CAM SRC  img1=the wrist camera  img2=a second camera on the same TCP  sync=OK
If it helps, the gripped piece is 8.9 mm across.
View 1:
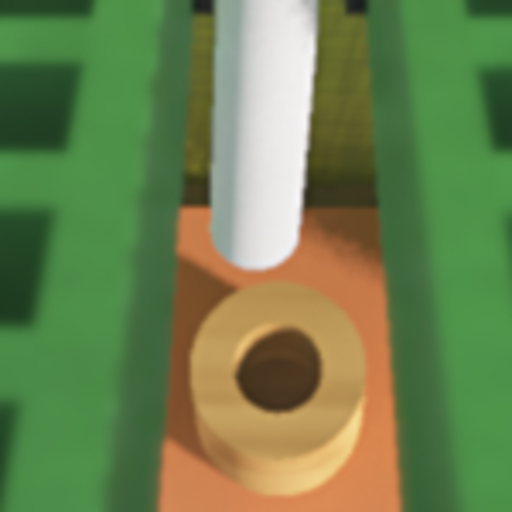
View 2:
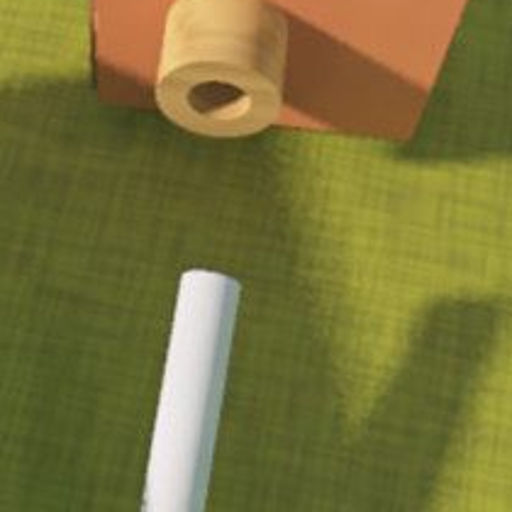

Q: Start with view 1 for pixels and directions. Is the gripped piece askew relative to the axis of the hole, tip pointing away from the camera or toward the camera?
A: Toward
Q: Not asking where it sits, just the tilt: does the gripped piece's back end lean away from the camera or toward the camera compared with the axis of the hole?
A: Away
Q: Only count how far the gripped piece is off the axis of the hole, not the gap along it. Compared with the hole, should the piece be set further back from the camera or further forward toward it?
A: Further forward
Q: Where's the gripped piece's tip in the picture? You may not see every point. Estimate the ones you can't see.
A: (253, 230)
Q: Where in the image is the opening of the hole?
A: (278, 367)
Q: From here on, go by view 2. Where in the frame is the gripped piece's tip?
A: (211, 281)
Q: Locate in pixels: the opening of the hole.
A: (218, 100)
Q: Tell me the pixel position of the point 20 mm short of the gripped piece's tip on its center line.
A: (189, 409)
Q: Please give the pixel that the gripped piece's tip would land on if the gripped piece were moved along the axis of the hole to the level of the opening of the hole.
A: (231, 116)
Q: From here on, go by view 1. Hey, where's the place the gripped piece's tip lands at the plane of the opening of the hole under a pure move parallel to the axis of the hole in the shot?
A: (257, 333)
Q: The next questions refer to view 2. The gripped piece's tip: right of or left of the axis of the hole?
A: Right
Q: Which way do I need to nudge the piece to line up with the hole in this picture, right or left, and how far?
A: Left, 2 mm
